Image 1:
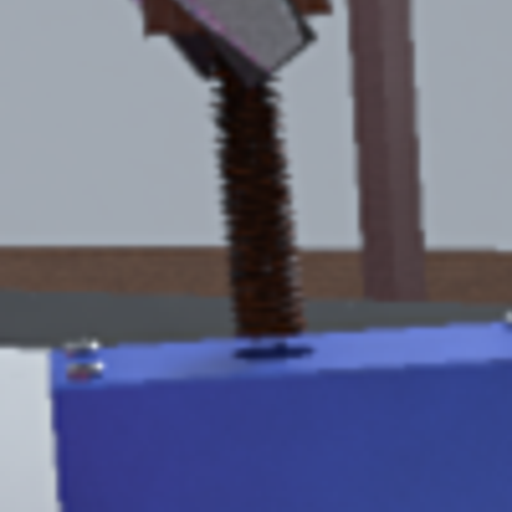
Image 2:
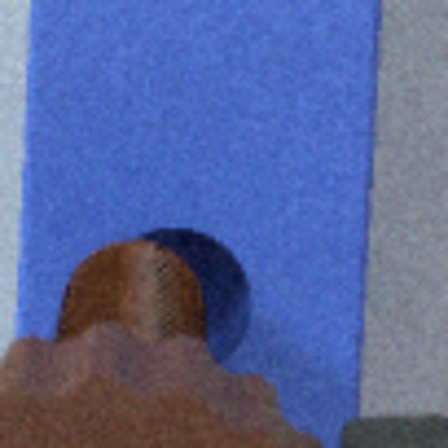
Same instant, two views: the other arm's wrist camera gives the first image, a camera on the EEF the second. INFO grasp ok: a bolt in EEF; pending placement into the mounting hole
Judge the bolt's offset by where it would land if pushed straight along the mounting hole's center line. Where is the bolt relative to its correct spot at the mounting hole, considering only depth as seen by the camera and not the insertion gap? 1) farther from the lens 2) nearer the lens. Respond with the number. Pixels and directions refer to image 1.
1
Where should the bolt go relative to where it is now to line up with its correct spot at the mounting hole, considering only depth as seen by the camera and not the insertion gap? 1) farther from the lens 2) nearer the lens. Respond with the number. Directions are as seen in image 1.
2
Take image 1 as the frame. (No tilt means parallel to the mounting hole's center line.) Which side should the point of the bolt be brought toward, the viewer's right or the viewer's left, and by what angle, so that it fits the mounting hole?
The viewer's left, 2°
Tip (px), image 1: (270, 334)
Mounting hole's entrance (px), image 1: (273, 352)
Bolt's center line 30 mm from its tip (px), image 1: (250, 147)
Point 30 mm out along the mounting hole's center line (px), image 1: (261, 162)
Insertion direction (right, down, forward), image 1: [0.09, 0.99, 0.10]
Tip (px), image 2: (133, 306)
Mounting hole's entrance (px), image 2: (174, 304)
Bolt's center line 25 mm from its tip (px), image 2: (122, 415)
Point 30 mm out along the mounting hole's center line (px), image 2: (176, 419)
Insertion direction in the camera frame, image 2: [-0.01, -0.07, 1.00]
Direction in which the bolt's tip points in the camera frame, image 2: [0.00, -0.11, 0.99]
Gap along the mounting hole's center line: 2 mm
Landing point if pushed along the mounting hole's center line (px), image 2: (133, 300)
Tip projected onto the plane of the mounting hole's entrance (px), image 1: (271, 348)
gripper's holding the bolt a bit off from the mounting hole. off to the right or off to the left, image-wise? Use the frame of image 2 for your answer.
to the left
